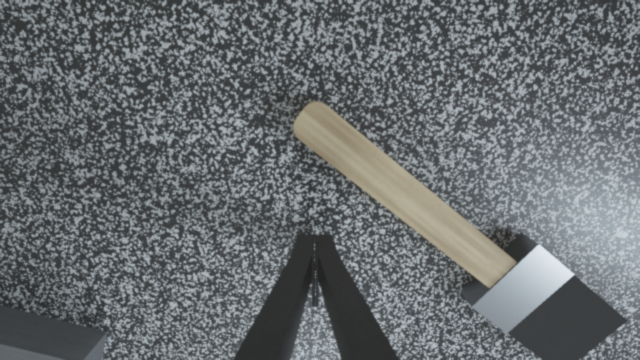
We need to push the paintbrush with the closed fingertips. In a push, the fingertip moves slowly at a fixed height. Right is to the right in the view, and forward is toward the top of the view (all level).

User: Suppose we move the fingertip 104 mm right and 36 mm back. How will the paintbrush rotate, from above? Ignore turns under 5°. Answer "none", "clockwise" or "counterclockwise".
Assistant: counterclockwise

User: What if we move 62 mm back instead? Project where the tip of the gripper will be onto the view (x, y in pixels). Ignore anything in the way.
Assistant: (315, 350)

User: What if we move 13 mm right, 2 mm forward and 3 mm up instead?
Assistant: (342, 245)

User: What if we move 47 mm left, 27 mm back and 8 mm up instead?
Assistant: (217, 305)

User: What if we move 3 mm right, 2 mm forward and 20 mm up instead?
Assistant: (321, 263)
